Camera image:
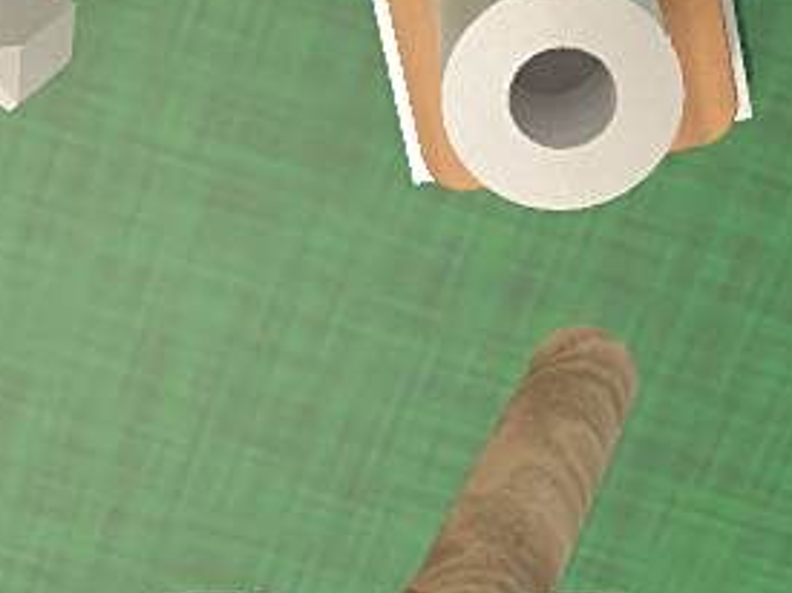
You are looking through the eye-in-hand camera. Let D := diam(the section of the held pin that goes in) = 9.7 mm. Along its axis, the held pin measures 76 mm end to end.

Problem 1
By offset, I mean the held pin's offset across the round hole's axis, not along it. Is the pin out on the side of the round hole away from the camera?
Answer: Yes

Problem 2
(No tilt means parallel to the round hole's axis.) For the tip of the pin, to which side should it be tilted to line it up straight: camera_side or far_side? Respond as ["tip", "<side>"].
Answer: ["tip", "camera_side"]

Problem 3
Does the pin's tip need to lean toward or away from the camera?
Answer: It needs to lean toward the camera.

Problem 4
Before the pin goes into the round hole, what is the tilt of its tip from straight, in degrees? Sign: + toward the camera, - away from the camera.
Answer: -6.6°

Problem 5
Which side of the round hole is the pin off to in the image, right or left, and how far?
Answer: Left, 2.9 mm

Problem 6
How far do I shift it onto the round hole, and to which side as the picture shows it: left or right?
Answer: 2.9 mm to the right

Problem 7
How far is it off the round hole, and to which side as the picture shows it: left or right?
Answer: 2.9 mm to the left

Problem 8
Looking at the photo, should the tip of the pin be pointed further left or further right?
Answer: It should be pointed further left.
